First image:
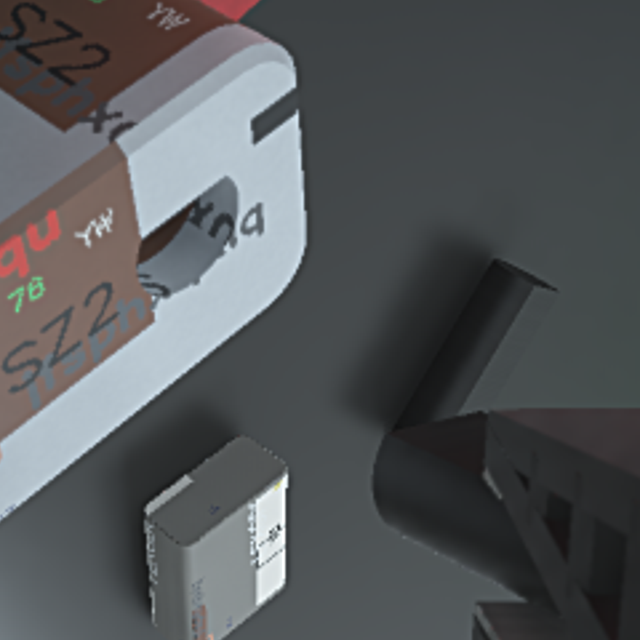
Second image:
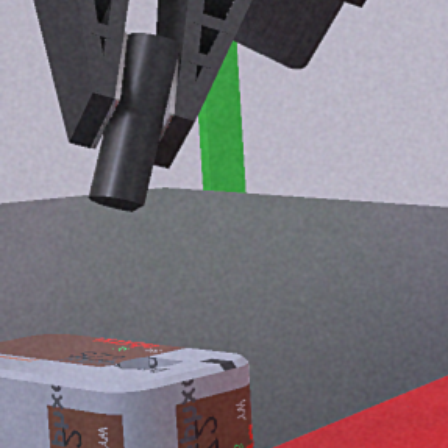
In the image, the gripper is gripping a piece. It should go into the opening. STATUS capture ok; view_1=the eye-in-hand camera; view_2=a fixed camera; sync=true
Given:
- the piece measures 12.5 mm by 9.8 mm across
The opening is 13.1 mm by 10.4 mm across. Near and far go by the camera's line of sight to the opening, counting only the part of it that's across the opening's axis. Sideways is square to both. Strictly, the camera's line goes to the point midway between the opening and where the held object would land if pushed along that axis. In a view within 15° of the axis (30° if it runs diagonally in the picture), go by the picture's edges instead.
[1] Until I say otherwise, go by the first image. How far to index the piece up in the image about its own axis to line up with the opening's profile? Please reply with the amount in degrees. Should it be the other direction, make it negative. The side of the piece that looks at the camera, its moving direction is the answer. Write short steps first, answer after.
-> Across its tip, its midline runs from (427, 519) to (435, 405)
Matched to the opening, that would run from (448, 508) to (414, 416)
So it's rolled about 26° up in the image
Answer: -26
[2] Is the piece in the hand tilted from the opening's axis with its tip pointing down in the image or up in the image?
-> down
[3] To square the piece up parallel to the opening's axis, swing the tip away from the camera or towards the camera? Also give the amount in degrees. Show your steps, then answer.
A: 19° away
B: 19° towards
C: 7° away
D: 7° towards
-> If it were straight, the piece would be seen about 68° from end-on
It's seen about 49° from end-on
Its rear end leans 68 - 49 = 19° towards the camera, so its tip points away from the camera
Answer: B
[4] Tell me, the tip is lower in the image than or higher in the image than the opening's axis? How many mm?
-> lower, 4.0 mm
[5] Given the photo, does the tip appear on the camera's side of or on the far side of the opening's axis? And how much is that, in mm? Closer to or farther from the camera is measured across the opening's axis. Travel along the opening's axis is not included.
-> camera's side, 0.2 mm
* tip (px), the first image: (431, 463)
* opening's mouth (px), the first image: (188, 235)
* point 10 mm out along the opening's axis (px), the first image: (266, 289)
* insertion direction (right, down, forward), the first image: [-0.62, -0.48, 0.62]
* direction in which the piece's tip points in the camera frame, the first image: [-0.49, -0.21, 0.85]
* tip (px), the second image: (120, 204)
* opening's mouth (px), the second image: (150, 362)
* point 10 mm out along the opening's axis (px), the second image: (146, 312)
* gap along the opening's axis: 31.7 mm
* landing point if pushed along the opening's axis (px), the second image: (131, 362)
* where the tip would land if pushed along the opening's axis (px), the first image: (162, 269)
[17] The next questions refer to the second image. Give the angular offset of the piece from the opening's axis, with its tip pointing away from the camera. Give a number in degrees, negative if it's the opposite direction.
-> -15
